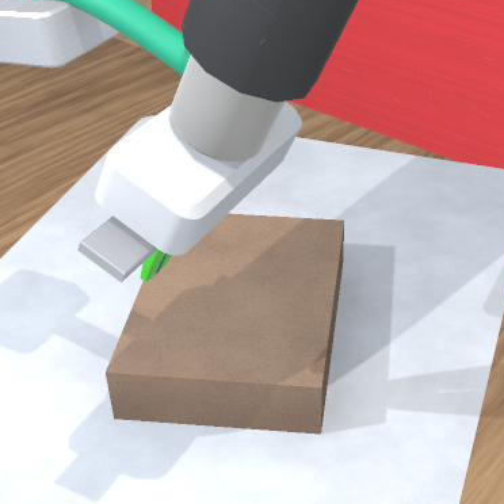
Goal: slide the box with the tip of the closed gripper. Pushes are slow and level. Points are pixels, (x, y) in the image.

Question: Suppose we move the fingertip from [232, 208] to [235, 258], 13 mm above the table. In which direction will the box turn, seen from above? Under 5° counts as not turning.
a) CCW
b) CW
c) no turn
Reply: c

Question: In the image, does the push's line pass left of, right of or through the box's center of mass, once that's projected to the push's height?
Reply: Through it

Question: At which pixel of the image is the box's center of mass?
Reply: [239, 311]

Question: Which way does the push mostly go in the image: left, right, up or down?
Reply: down
